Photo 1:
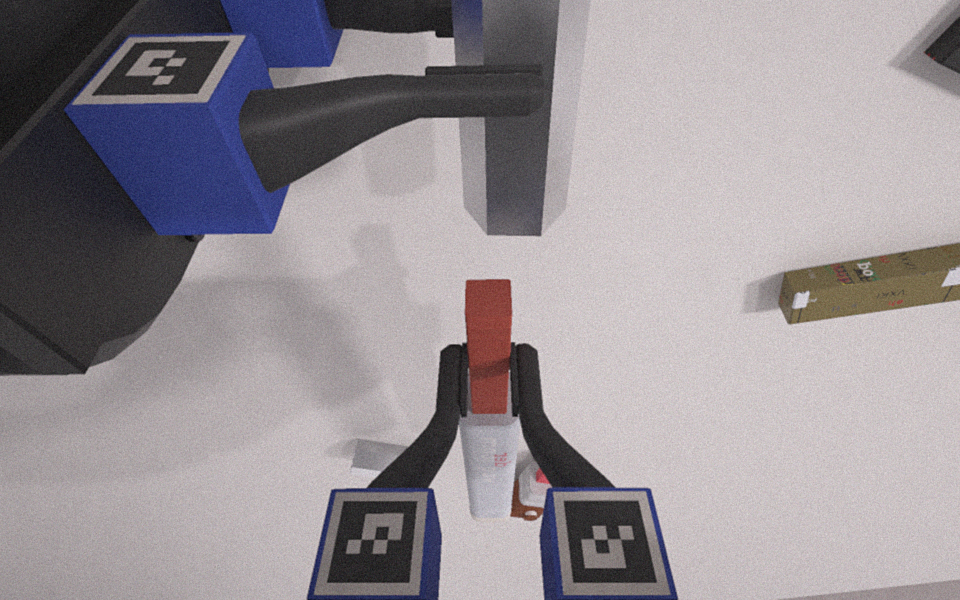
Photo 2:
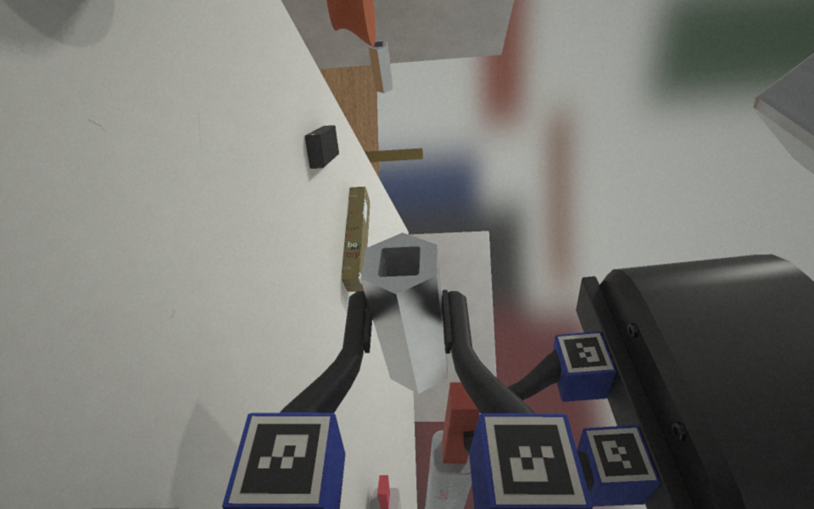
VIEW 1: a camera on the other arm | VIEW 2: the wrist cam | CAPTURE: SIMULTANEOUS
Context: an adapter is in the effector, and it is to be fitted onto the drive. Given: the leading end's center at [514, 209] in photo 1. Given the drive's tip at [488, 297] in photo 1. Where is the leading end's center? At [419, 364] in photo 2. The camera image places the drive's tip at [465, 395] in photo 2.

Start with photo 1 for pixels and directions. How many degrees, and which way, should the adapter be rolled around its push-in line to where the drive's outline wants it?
3.1° counterclockwise.
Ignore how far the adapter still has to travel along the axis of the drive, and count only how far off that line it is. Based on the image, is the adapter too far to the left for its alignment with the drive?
No
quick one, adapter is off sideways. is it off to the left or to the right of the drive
to the right
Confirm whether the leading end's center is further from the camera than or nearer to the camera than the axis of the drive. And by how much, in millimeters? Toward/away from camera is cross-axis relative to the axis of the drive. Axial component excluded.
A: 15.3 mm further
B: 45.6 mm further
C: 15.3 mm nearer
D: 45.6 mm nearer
A
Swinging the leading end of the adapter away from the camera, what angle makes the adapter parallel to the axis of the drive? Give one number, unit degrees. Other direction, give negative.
7.1
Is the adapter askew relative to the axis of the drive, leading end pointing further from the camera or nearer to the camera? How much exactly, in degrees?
7.1° nearer
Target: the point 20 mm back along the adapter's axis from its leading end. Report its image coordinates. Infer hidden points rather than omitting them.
[517, 115]
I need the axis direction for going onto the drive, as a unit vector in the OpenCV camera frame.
[0.02, 0.60, 0.80]
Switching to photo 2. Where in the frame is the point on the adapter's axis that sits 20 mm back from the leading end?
[412, 327]
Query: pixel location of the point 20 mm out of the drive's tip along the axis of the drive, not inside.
[471, 362]
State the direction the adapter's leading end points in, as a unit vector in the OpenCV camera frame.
[0.12, 0.71, 0.70]
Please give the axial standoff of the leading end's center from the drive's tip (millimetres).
10.0
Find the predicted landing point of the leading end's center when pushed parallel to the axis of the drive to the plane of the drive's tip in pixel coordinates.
[418, 380]
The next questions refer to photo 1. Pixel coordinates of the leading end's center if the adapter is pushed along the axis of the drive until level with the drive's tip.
[512, 242]
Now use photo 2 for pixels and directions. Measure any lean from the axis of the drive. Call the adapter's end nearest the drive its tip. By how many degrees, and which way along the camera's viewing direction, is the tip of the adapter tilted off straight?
1.6° away from the camera
